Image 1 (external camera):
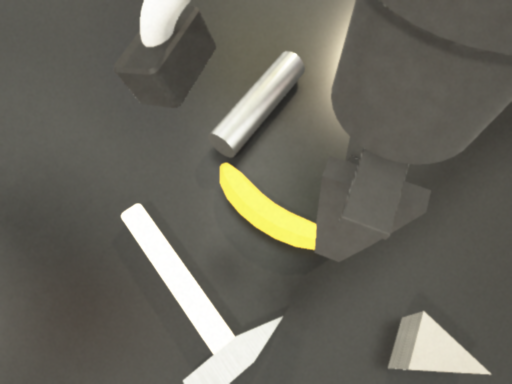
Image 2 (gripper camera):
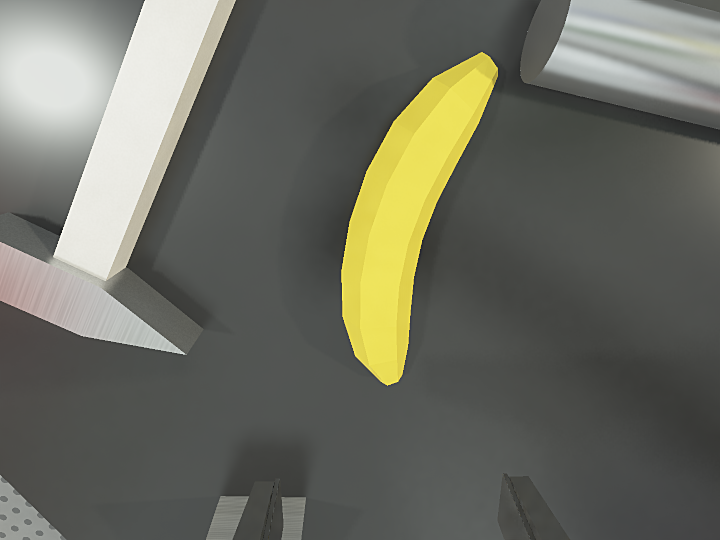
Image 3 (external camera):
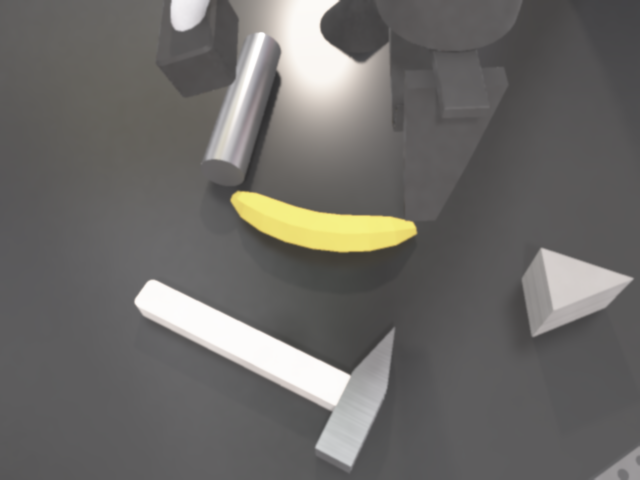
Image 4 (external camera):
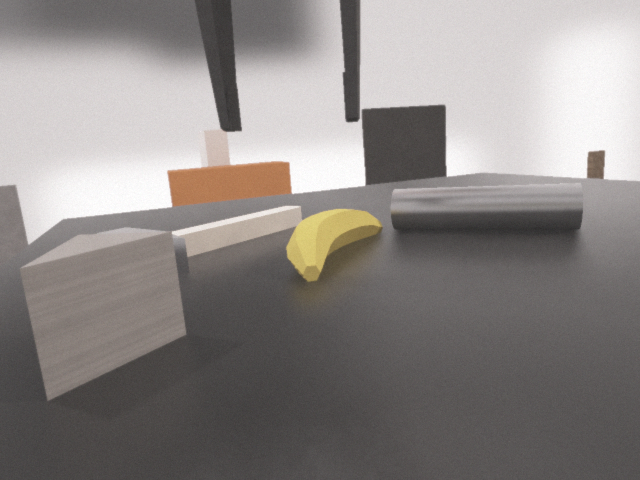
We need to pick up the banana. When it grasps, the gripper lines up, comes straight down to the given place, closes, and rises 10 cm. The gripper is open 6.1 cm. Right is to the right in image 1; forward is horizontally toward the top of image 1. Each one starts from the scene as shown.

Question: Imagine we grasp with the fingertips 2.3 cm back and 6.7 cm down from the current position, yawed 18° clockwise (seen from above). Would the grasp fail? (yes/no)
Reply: yes

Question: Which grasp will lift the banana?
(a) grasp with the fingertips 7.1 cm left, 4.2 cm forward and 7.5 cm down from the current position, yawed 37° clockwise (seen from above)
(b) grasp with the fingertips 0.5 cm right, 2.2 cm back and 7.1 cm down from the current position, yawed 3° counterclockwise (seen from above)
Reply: (a)

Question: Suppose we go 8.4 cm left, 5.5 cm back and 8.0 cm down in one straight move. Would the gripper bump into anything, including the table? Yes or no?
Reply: Yes
